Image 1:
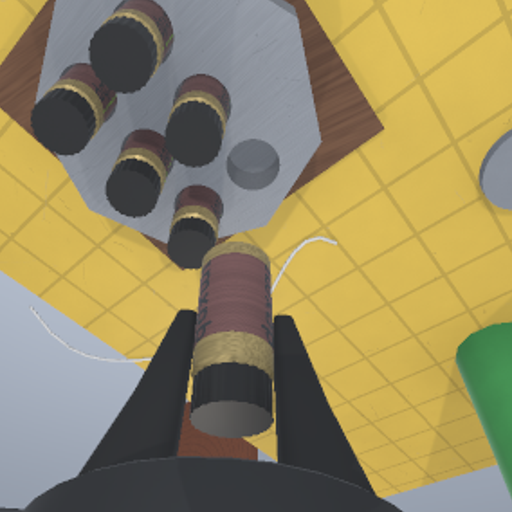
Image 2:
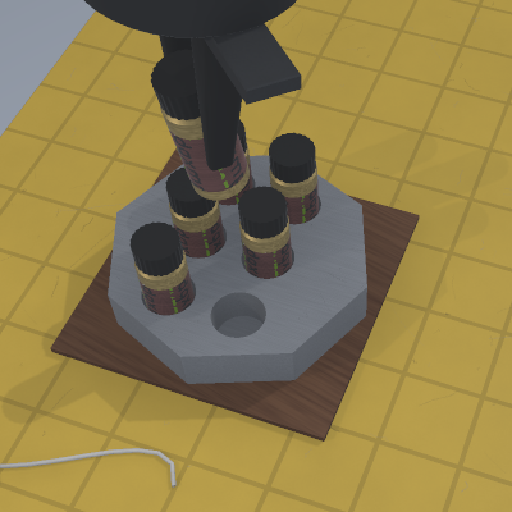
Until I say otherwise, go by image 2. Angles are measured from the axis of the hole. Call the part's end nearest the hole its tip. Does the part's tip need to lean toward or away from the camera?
It needs to lean toward the camera.

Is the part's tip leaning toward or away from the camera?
It's leaning away from the camera.

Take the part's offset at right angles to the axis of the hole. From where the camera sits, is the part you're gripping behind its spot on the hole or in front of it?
Behind

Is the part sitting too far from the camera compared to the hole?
Yes

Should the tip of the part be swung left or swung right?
It should be swung left.

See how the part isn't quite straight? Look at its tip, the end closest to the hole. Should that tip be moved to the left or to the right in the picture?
Left

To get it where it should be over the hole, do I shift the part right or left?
left

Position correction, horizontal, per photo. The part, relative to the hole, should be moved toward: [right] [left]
Left
